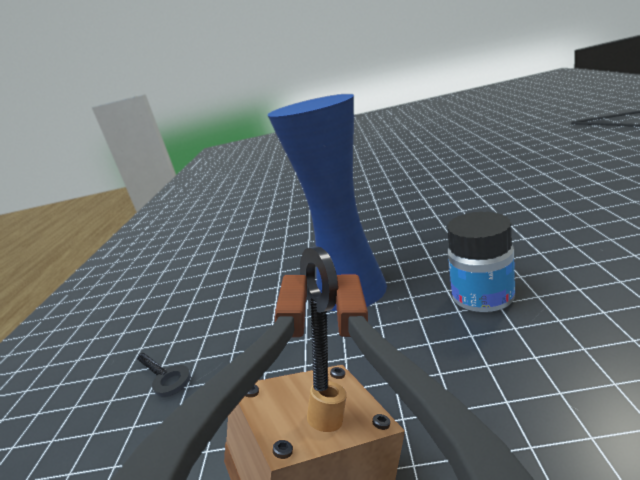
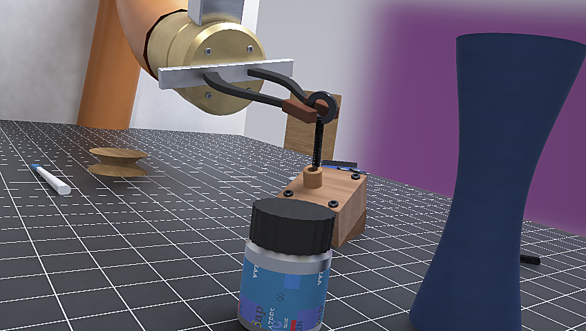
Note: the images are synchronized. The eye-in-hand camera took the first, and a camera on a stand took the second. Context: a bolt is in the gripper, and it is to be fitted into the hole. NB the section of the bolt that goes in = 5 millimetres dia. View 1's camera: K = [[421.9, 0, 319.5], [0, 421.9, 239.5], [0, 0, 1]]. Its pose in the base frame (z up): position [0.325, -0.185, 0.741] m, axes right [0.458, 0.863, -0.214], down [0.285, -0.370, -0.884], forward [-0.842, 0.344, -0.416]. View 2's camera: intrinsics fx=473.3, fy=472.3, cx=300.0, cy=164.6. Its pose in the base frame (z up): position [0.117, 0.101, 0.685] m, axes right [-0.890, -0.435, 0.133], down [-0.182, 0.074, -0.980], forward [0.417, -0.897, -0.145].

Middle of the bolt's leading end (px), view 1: (320, 387)
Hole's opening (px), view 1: (328, 391)
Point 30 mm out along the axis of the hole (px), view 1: (340, 303)
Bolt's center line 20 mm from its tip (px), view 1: (319, 329)
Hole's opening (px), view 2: (312, 169)
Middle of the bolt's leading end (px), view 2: (315, 166)
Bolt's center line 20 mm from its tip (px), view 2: (318, 134)
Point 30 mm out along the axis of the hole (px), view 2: (311, 122)
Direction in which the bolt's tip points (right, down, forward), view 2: [-0.07, 0.92, 0.39]
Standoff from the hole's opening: 1.1 mm
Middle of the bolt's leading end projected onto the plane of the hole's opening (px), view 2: (315, 167)
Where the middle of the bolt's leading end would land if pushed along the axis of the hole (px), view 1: (320, 390)
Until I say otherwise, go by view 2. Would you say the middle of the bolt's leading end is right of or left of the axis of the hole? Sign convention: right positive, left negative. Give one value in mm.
2.1
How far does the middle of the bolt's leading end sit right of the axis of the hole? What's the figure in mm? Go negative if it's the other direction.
2.1
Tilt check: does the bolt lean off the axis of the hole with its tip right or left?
Left
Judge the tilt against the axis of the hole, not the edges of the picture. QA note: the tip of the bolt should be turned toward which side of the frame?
Right
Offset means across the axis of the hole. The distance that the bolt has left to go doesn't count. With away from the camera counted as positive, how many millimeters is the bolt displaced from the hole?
1.6 mm
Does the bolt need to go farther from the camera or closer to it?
Closer to the camera, by 1.6 mm.
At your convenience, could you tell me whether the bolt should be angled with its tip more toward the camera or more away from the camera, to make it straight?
Away
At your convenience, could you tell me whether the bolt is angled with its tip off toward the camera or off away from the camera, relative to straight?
Toward
